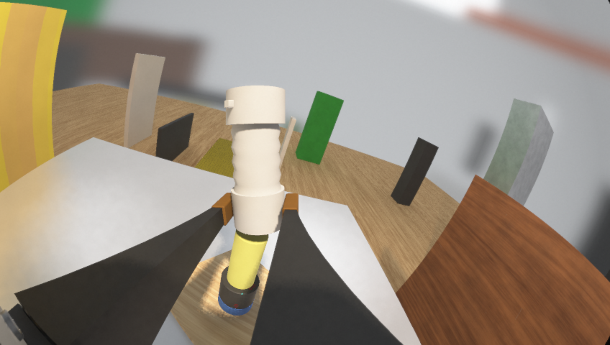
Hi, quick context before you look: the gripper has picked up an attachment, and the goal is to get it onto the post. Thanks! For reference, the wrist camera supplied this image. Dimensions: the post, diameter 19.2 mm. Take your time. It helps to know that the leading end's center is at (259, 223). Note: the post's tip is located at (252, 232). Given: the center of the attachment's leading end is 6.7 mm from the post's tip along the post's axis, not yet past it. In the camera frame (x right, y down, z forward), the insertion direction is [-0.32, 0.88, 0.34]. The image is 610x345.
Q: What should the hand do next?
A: Swing the attachment's top 18.4° right and 10.4° to the near side, pivoting on its leading end. Shift the attachment 3 mm left and 2 mm to the near side. Then slide it straight on.
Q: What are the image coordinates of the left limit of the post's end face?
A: (236, 227)
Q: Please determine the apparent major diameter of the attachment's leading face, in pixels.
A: 51 px
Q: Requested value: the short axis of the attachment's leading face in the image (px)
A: 22 px
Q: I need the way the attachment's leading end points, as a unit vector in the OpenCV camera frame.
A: [0.00, 0.98, 0.19]
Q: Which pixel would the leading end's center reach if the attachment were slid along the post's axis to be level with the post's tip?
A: (257, 232)
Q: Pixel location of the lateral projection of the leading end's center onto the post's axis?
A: (254, 223)
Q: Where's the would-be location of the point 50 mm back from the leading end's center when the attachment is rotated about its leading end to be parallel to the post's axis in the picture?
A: (286, 139)
